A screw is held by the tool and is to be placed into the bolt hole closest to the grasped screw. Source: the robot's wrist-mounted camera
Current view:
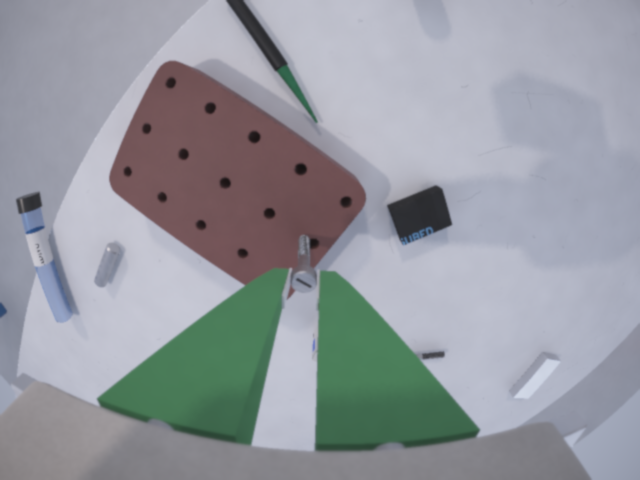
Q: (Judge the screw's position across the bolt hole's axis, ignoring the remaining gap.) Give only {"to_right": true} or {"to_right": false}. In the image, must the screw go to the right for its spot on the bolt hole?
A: {"to_right": true}
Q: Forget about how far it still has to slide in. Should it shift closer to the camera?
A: No
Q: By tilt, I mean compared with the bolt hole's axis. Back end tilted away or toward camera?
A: away
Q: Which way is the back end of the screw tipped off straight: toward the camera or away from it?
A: The back end is tipped away from the camera.
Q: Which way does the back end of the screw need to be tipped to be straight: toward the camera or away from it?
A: The back end needs to be tipped toward the camera.
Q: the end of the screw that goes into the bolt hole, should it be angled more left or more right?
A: right
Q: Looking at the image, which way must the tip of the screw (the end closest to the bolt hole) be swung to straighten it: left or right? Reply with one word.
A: right
